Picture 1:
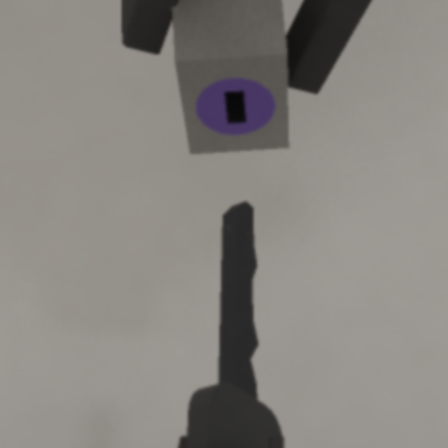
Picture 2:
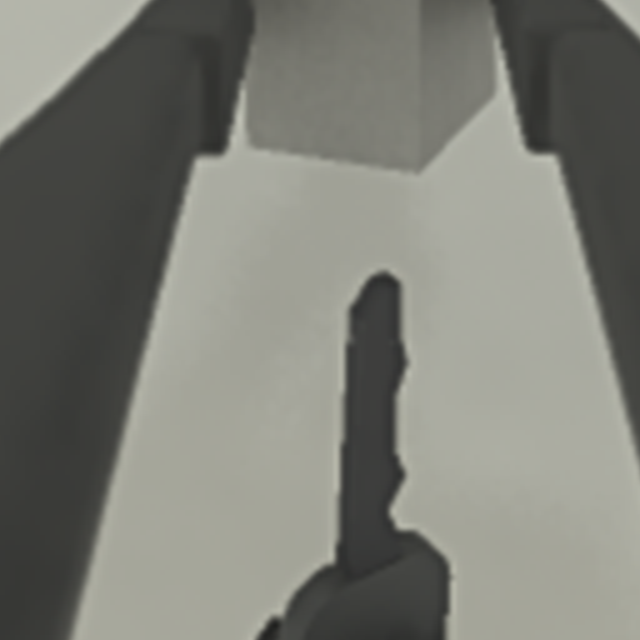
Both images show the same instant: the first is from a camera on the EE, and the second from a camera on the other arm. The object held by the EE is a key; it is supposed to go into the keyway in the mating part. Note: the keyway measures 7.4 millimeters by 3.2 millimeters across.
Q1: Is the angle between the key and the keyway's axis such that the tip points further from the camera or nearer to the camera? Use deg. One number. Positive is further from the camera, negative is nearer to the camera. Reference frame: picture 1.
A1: -2
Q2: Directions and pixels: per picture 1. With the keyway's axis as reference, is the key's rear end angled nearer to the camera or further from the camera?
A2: further
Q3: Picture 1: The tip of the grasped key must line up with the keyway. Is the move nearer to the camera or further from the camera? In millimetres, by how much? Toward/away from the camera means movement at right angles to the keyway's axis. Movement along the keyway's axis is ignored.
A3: nearer, 1.9 mm
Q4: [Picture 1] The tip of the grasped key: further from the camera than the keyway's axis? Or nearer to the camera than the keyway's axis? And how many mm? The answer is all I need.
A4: further, 1.9 mm
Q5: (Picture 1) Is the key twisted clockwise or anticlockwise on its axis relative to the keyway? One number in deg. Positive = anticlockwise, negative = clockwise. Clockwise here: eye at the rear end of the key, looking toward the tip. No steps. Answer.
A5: 31
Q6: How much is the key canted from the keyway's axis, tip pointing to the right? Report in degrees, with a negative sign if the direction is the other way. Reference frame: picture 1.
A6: 4
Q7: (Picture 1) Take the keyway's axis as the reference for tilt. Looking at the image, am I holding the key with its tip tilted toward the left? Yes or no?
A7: No
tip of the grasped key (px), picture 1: [242, 206]
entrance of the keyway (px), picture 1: [235, 107]
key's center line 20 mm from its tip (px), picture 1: [240, 320]
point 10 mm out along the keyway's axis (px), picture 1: [239, 158]
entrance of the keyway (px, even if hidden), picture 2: [376, 119]
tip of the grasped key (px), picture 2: [385, 279]
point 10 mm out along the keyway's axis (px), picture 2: [377, 216]
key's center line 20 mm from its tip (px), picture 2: [375, 454]
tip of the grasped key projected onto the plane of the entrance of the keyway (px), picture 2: [384, 112]
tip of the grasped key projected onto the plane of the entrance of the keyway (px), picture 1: [236, 115]
